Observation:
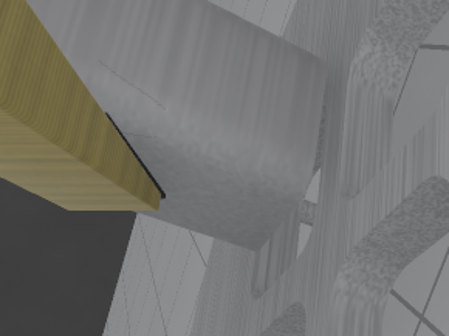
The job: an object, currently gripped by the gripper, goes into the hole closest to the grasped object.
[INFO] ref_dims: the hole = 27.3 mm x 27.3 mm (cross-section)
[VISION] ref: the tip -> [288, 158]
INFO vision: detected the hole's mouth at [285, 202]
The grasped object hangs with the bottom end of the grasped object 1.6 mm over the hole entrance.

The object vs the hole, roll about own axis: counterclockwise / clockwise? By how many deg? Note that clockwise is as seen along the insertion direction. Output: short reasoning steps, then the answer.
Across its tip, its midline runs from [277, 227] to [297, 95]
Matched to the hole, that would run from [277, 227] to [297, 95]
So it's rolled about 0°
=> 0°
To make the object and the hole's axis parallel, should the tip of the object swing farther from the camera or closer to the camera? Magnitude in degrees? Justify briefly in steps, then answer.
If it were straight, the object would be seen about 76° from end-on
It's seen about 77° from end-on
Its rear end leans 77 - 76 = 1° farther from the camera, so its tip points closer to the camera
=> Farther, 1°
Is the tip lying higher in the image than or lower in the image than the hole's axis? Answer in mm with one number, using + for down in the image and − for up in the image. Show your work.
Tip at [288, 158], hole at [285, 202]
Gap along the axis ≈ 1.6 mm
Pushed straight in, it lands at [298, 162]
Its miss has a component of 41.6 px up in the image
Scale that way ≈ 6.44 px/mm
Offset = 41.6 / 6.44 = 6.5 mm
=> -6.5
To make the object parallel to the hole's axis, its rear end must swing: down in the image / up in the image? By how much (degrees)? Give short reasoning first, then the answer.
Tip at [288, 158]
20 mm back along its center line: [150, 101]
If it were straight, that would be at [149, 105]
The difference has a component of 3.5 px up in the image
At about 7.33 px/mm, that's 3.5 / 7.33 = 0.5 mm
Its rear end leans asin(0.5 / 20) = 1° that way, so its tip points down in the image
=> Down, 1°
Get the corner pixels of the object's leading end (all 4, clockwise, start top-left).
[330, 46], [311, 186], [249, 261], [270, 137]
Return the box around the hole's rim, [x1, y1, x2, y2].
[247, 82, 328, 310]
